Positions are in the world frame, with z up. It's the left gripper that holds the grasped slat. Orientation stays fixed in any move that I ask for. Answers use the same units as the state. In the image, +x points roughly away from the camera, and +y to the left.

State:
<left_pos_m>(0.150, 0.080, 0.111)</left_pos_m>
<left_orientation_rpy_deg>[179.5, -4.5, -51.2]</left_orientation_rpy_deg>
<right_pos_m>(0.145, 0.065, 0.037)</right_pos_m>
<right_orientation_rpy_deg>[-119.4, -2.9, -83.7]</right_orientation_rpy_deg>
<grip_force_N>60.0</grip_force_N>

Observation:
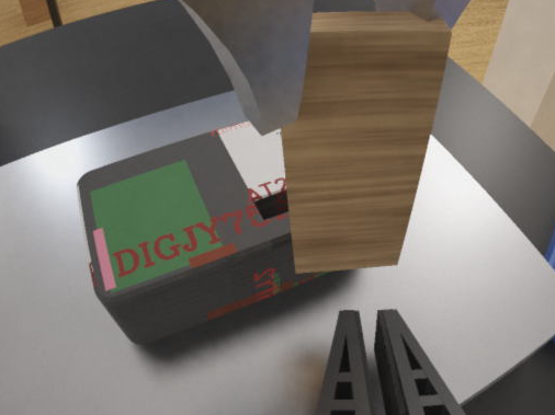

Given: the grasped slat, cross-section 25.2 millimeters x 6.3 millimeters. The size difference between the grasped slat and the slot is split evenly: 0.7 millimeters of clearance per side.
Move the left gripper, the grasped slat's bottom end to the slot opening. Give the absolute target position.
(0.173, 0.094, 0.107)
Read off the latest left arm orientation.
[179.5, -4.5, -51.2]
